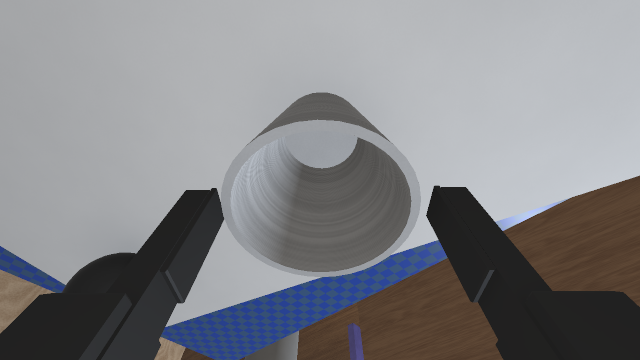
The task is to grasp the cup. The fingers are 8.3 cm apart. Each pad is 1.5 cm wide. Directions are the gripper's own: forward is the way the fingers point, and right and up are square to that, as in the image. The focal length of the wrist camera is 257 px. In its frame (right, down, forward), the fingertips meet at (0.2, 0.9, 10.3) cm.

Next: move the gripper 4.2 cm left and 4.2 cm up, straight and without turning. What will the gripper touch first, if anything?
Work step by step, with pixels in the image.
Path of the gripper's tip: (324, 201) to (190, 96)
Height above the table: 7.3 cm to 7.3 cm
After 0.9 cm, a finger hits the cup at (418, 212).
Answer: The cup

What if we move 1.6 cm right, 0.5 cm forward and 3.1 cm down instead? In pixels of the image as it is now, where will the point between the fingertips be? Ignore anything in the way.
(358, 246)

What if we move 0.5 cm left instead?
(311, 202)

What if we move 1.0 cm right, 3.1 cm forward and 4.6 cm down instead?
(342, 231)

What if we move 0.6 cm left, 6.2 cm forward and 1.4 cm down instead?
(314, 159)

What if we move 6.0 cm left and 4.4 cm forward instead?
(214, 153)

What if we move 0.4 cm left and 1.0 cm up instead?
(312, 181)

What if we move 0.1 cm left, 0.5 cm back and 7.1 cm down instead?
(323, 314)

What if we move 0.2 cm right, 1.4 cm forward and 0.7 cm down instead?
(329, 195)
